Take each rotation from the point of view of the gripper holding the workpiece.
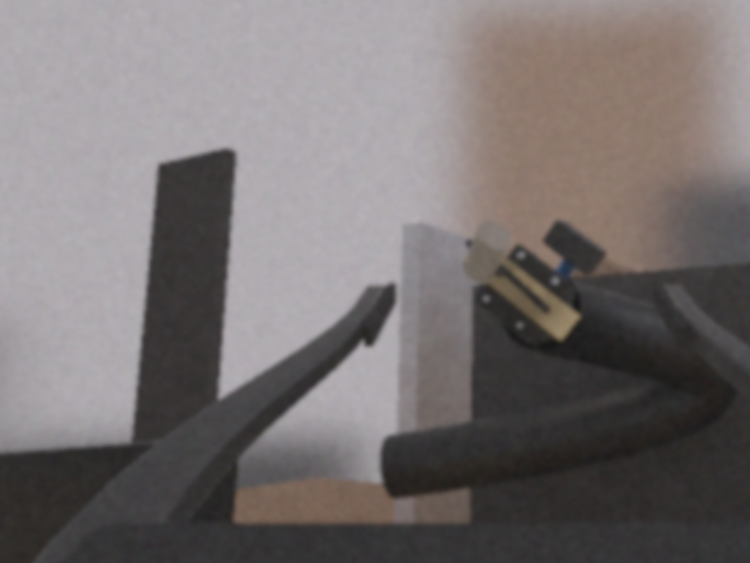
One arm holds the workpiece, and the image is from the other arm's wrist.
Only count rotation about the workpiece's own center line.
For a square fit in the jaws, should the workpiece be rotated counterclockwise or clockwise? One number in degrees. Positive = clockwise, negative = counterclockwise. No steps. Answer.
-9
